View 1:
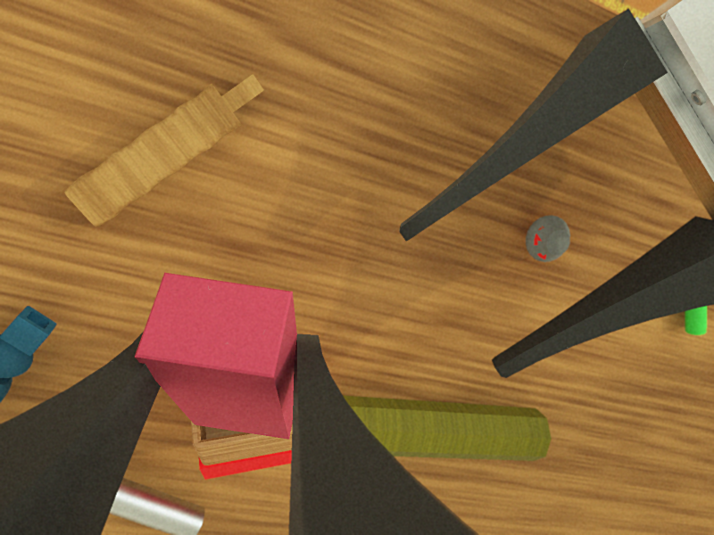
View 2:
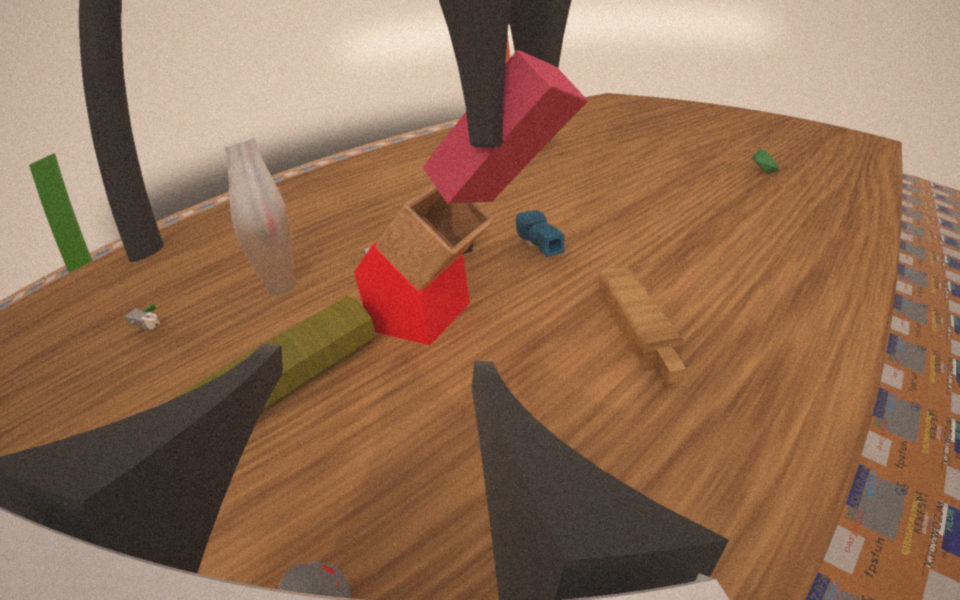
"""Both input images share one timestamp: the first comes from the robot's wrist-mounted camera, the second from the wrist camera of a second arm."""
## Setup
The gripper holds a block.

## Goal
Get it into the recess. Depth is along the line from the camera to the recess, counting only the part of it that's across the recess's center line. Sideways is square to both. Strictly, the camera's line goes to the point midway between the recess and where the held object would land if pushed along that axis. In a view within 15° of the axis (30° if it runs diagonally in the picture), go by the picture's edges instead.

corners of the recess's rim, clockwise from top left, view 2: [411, 206], [451, 181], [488, 218], [452, 248]
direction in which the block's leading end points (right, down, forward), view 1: [-0.06, 0.48, 0.87]
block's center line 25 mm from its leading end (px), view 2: [495, 141]
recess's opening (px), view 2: [452, 212]
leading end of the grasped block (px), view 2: [457, 185]
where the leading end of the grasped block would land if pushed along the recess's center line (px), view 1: [250, 410]
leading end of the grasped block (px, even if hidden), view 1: [249, 400]
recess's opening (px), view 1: [248, 394]
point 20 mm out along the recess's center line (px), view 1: [247, 373]
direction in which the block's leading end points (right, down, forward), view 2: [-0.59, 0.54, 0.60]
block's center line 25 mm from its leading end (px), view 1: [238, 373]

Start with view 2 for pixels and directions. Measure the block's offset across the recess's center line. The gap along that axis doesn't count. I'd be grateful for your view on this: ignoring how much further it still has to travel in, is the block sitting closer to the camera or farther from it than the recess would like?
farther

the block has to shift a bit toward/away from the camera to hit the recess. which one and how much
toward, 1.0 mm

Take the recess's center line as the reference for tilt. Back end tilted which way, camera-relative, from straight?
Away from the camera.

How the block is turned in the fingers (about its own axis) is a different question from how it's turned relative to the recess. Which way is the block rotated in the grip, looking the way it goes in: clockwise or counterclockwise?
clockwise

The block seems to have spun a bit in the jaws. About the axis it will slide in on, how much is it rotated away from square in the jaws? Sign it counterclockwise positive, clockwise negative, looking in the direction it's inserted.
-8°
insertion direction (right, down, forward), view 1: [-0.15, 0.50, 0.85]
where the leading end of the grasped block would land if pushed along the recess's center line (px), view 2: [443, 203]

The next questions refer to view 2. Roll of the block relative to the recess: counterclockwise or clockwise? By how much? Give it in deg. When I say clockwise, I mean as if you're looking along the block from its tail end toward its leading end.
clockwise, 20°

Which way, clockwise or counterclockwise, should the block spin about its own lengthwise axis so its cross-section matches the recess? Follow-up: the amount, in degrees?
counterclockwise, 20°
